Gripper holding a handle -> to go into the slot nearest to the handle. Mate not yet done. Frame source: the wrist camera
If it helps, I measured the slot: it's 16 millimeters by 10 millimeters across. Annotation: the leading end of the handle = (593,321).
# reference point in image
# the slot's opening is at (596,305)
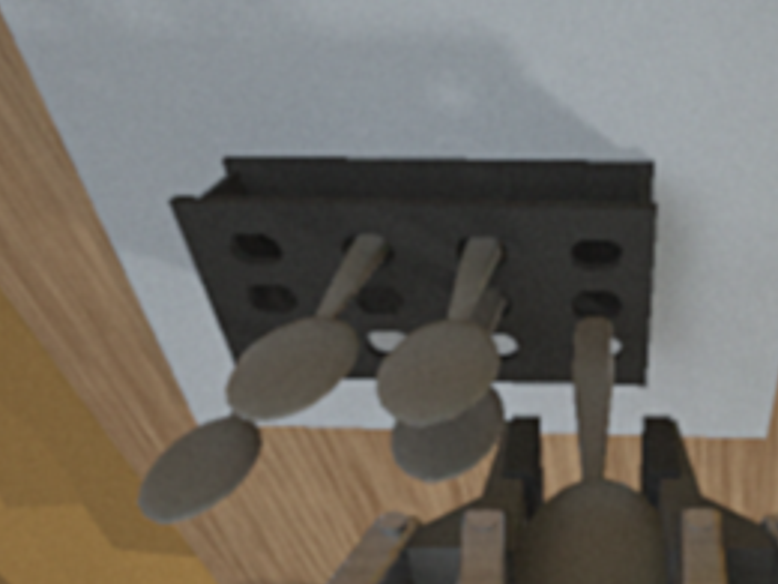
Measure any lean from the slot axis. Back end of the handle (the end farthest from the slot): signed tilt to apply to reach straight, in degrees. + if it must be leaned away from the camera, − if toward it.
6°
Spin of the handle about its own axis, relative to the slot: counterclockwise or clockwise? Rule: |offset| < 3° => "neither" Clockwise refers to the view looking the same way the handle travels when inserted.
counterclockwise
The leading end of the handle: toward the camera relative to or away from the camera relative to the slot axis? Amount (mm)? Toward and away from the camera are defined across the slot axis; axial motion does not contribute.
toward, 4 mm
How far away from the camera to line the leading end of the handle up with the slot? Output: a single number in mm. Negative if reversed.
4
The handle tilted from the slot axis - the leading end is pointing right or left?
left
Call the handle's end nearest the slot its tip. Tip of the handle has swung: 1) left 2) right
1
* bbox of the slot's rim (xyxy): [571, 290, 621, 319]
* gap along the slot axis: 17 mm
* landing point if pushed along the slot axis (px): (595,292)
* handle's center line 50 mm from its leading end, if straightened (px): (584,431)
